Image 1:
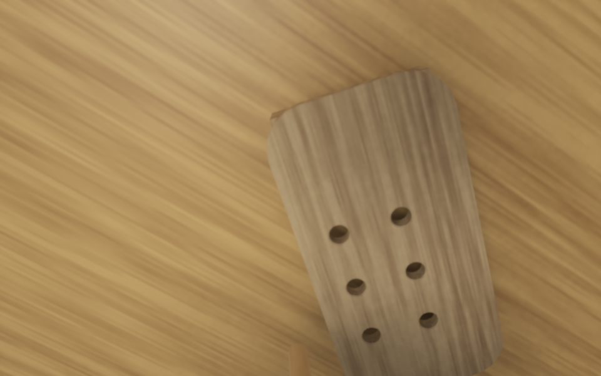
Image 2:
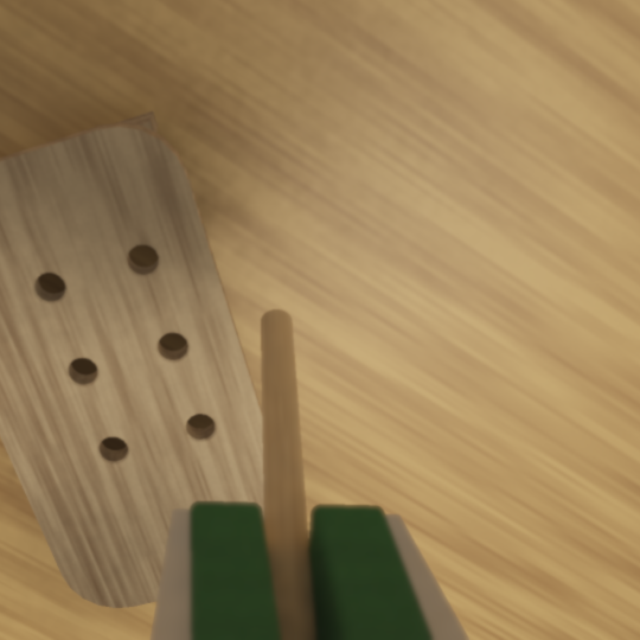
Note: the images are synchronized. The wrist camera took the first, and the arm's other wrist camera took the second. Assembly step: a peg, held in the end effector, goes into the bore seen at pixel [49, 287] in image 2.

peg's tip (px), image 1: (297, 352)
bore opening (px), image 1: (428, 321)
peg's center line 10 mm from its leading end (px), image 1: (300, 371)
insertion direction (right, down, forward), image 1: [0.00, -0.33, 0.94]
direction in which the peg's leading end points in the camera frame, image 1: [-0.06, -0.11, 0.99]
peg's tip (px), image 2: (276, 322)
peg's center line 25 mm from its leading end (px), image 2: (281, 423)
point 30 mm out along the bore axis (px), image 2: (19, 357)
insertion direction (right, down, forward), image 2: [0.05, -0.36, 0.93]
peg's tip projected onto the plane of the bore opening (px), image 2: (268, 291)
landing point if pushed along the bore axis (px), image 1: (298, 320)

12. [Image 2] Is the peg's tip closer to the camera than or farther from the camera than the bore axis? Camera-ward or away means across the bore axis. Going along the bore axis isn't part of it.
closer

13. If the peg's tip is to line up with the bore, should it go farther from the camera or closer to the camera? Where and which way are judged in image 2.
farther

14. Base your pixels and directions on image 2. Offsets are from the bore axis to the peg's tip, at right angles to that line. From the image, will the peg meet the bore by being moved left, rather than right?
Yes

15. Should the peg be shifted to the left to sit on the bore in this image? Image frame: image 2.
Yes

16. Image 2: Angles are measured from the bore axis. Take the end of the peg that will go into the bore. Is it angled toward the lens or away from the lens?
Toward the lens
